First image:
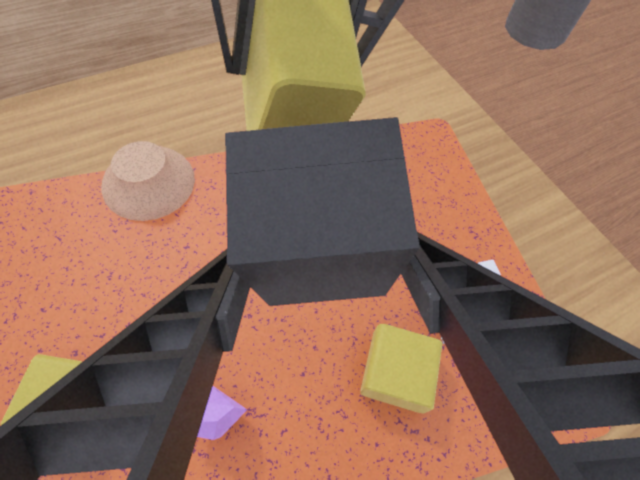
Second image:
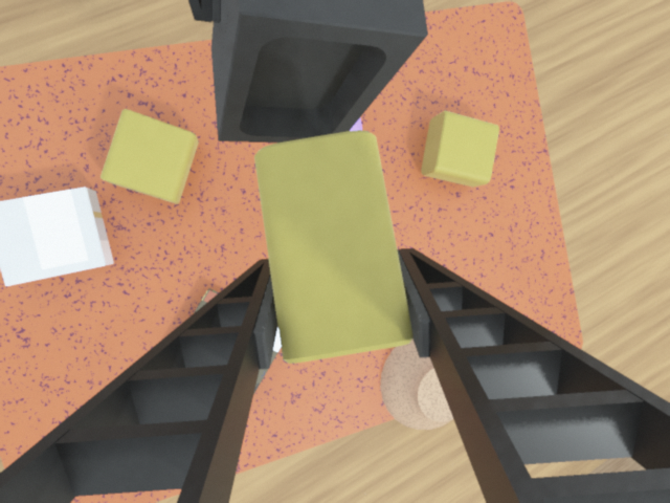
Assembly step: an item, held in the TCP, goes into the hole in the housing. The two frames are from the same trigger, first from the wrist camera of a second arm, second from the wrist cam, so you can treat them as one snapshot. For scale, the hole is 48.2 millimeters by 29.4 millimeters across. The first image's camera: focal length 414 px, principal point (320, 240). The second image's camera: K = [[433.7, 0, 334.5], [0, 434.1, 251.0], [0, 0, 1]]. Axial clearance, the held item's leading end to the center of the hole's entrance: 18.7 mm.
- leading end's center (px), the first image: (302, 131)
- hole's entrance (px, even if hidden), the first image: (316, 179)
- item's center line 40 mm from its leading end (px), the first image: (288, 29)
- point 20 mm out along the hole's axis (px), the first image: (311, 121)
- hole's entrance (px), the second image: (304, 98)
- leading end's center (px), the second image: (319, 171)
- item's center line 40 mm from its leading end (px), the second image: (344, 322)
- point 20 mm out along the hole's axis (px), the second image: (311, 171)
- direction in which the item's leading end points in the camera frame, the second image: [-0.16, -0.98, 0.15]
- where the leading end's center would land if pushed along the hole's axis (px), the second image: (312, 105)
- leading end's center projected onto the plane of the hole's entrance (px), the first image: (306, 185)
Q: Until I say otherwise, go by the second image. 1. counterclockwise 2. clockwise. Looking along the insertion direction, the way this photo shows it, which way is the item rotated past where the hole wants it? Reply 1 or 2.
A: 1
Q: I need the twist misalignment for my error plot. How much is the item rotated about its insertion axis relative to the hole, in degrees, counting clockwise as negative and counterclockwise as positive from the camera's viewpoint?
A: 20°
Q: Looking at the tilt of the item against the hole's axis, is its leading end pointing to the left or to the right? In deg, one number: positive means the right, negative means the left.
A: -3
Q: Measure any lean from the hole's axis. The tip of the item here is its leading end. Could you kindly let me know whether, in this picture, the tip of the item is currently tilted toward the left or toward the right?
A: The tip is tilted toward the left.
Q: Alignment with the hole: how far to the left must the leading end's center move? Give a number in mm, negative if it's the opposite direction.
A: 2
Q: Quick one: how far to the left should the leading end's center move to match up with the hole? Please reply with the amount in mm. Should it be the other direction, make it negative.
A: 2
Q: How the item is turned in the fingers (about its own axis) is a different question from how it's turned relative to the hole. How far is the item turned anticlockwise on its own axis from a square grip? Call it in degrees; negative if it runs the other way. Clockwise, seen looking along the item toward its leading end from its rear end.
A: 1
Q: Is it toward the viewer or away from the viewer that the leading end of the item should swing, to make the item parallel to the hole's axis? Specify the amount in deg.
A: toward, 1°
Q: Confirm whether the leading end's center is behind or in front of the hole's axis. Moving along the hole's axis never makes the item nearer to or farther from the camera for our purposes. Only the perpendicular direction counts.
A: behind
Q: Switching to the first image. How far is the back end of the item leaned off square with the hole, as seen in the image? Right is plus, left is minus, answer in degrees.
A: -3°
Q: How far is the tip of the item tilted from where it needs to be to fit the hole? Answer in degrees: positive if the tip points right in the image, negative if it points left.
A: +3°
